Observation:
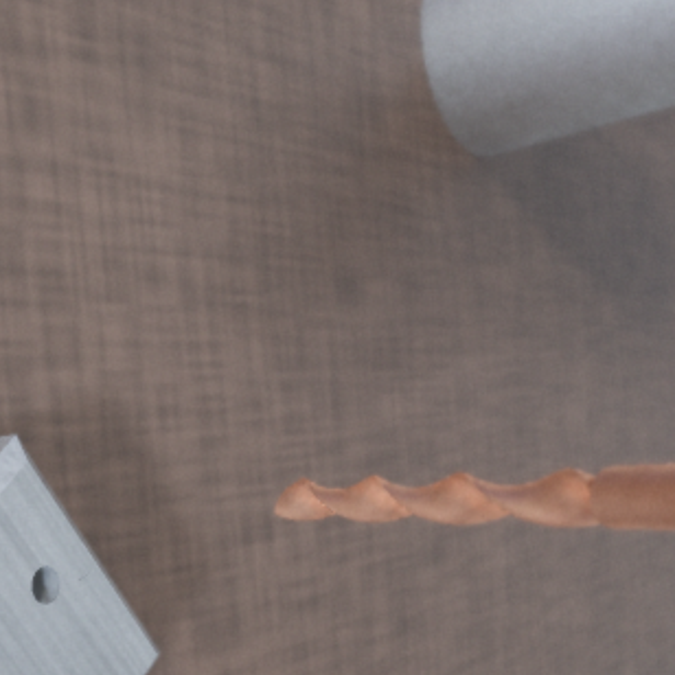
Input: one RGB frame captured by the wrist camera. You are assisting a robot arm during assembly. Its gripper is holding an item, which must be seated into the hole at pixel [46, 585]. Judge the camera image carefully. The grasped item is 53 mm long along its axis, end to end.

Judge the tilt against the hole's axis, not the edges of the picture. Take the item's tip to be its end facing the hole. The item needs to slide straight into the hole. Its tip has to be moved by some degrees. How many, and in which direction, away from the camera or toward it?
21.1 degrees, toward the camera.
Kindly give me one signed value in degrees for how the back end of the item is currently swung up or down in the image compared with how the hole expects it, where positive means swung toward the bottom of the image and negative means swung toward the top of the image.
+2.1°
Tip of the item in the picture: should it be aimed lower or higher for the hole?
lower
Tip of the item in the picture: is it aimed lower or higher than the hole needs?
higher
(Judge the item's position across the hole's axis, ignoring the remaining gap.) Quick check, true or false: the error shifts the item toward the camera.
False
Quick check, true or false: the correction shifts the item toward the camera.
True
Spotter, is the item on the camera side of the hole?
No
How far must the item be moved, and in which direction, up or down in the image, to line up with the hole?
7.3 mm down
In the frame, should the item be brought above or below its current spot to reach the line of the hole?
Below
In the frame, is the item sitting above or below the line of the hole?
Above
